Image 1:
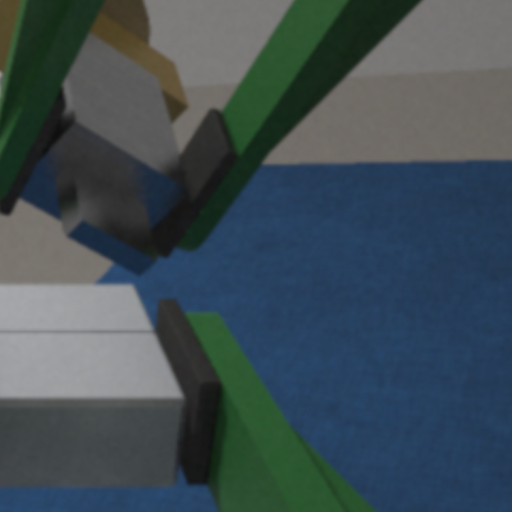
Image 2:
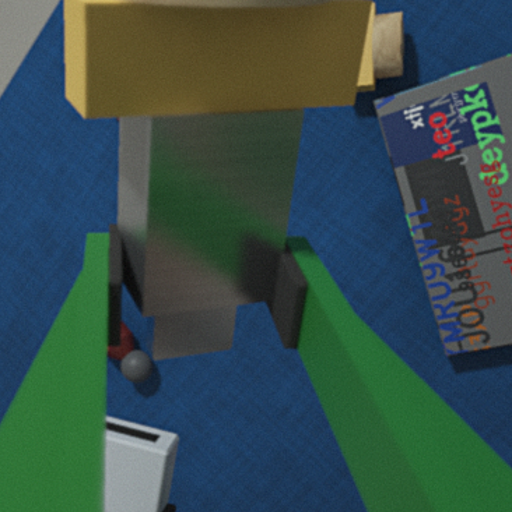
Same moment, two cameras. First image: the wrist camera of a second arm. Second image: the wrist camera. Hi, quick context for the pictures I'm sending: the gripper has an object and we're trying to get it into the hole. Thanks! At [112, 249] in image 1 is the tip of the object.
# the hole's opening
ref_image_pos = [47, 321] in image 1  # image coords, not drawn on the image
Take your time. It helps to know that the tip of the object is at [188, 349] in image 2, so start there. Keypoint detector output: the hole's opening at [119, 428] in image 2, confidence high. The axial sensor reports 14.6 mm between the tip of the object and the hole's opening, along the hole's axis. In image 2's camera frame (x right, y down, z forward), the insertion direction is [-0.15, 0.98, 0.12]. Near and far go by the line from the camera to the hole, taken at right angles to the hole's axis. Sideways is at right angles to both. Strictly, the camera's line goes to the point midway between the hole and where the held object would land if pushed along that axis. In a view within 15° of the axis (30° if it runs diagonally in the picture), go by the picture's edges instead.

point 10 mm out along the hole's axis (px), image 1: [38, 283]
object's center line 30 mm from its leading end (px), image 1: [81, 97]
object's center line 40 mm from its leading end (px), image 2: [212, 52]
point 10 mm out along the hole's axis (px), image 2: [129, 364]
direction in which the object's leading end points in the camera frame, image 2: [-0.02, 0.89, 0.45]
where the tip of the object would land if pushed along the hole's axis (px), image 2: [171, 448]
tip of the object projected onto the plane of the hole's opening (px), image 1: [134, 300]
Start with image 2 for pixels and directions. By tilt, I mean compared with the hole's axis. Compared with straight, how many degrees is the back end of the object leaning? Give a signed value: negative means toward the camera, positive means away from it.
-21°
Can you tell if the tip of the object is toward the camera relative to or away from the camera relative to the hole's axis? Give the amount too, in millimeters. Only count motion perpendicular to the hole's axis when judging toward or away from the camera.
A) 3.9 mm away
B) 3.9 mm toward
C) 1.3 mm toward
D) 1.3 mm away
B
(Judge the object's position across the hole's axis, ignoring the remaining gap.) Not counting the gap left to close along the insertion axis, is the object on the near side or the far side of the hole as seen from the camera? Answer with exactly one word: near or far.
near
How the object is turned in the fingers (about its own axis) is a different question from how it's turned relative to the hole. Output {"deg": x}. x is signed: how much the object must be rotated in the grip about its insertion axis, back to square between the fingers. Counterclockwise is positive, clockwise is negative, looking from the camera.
{"deg": -15}
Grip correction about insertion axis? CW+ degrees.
+15°
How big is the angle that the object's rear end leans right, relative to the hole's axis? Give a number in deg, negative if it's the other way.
-5
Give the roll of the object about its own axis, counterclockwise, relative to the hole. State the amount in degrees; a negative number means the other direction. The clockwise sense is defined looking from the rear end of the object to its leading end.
34
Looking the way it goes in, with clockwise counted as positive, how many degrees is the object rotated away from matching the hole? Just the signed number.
-34
